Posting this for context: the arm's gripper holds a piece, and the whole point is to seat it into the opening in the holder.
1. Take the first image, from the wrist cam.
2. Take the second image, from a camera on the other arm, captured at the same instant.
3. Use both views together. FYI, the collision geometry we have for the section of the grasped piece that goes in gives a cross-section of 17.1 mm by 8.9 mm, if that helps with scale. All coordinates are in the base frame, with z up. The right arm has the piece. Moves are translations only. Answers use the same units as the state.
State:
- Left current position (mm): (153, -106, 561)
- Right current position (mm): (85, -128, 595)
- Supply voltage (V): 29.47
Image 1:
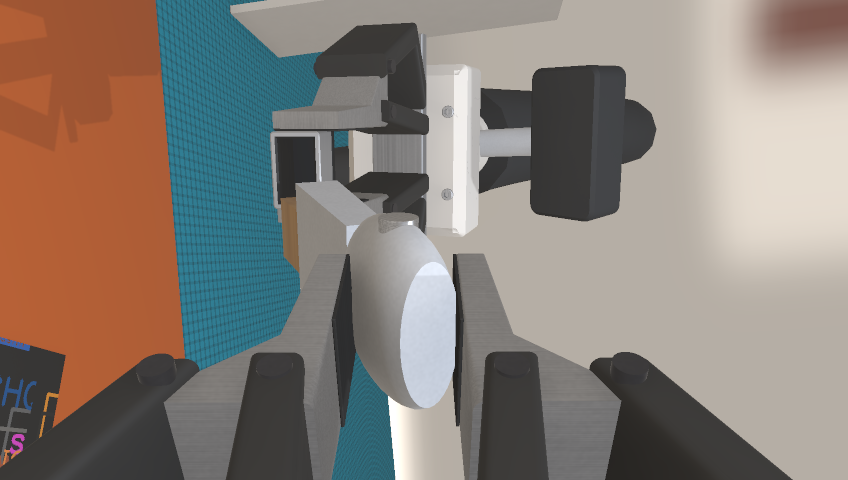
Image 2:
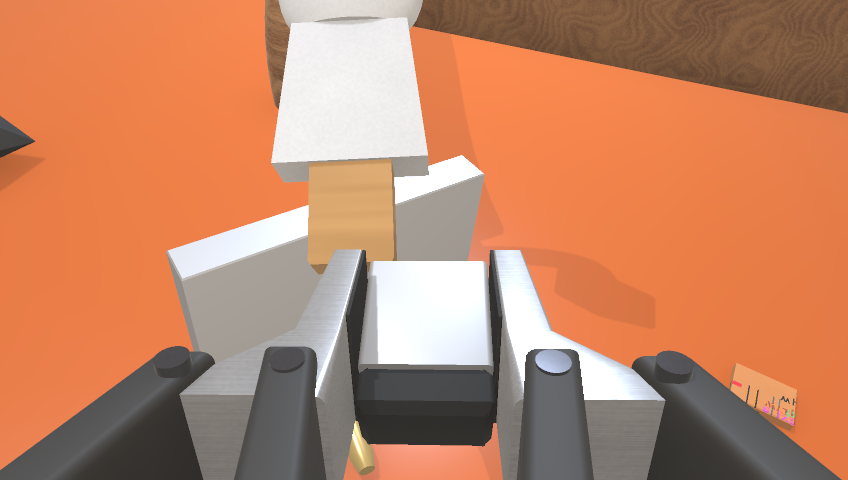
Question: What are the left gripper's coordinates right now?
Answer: (153, -106, 561)
